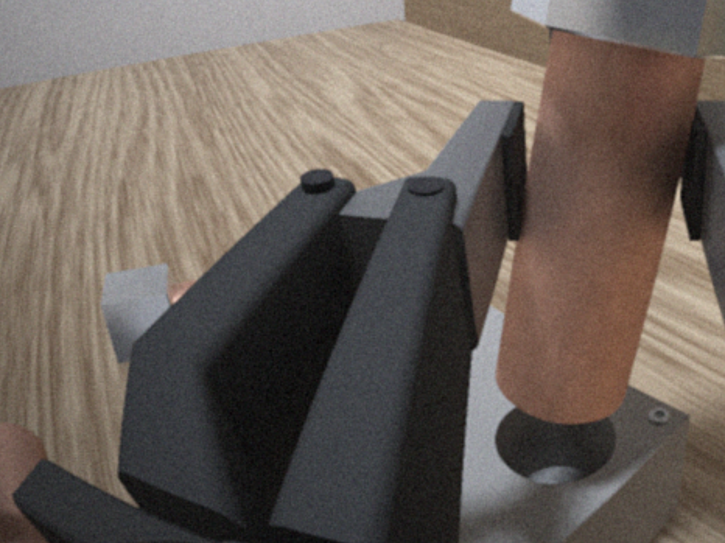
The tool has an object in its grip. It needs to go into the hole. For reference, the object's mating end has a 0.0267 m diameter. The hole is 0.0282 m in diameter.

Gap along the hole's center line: 22.4 mm
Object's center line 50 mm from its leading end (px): (604, 168)
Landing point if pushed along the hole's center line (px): (563, 450)
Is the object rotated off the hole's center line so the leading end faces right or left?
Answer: Left
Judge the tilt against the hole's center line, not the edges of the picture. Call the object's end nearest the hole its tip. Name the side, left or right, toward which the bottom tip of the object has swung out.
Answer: left
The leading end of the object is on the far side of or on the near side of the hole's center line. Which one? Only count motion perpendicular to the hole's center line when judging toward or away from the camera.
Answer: Near side
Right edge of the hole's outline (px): (616, 433)
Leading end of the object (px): (559, 388)
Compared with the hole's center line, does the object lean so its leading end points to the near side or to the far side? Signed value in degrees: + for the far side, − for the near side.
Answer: -7
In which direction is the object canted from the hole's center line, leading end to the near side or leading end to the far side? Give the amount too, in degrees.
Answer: Near side, 7 degrees
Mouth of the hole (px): (555, 437)
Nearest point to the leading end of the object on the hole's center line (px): (550, 374)
